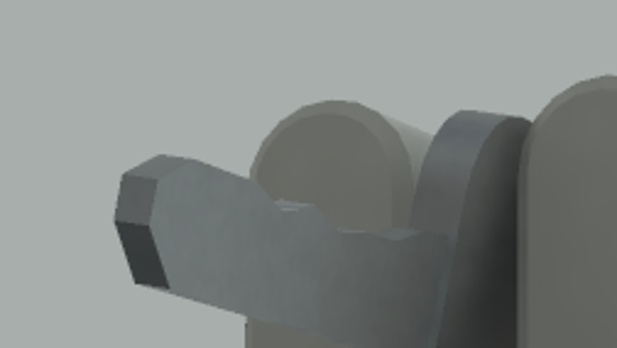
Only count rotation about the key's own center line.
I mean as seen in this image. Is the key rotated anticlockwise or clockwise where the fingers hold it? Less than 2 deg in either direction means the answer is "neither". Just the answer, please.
Clockwise

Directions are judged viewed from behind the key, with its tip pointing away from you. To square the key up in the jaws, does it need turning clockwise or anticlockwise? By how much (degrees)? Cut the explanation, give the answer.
Clockwise, 12 deg
